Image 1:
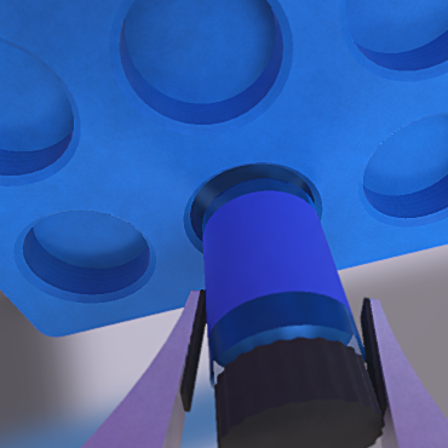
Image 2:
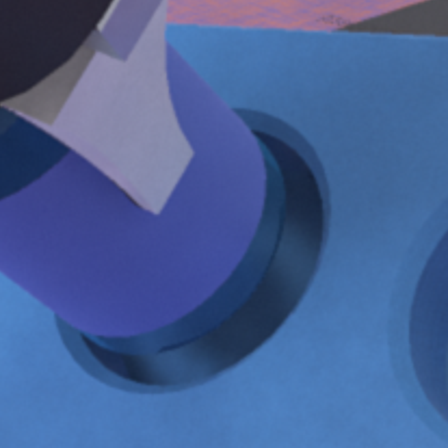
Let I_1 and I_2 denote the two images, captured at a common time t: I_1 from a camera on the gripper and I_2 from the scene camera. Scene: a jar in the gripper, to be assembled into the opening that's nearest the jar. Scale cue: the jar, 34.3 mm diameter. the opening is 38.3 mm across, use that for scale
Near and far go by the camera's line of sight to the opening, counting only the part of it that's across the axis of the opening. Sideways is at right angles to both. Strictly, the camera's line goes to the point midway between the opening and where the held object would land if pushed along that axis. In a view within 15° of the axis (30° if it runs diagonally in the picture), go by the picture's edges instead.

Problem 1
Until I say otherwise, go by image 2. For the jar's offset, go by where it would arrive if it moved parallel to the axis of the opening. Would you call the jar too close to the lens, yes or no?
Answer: No

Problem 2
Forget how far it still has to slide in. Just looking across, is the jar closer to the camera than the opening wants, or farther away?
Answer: farther away

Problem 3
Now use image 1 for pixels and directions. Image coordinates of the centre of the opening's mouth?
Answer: [253, 218]

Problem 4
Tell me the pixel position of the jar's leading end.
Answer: [258, 218]

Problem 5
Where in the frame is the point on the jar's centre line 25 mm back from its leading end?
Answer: [271, 284]

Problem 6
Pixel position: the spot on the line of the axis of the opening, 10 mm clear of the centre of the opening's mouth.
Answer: [258, 242]

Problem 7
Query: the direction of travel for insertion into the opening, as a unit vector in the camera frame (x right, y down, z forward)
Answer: [-0.10, -0.60, 0.79]

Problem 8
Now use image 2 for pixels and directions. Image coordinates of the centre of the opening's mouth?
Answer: [186, 246]

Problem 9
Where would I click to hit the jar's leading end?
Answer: [178, 242]

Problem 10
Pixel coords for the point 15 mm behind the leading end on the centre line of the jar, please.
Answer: [117, 188]

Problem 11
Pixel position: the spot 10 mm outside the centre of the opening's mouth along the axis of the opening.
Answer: [147, 210]

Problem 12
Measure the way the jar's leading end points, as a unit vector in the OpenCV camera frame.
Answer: [0.43, 0.41, 0.81]

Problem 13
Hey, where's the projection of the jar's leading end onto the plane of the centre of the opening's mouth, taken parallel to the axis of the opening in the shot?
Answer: [178, 243]

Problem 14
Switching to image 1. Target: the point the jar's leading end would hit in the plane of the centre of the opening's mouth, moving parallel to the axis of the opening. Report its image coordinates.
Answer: [258, 218]
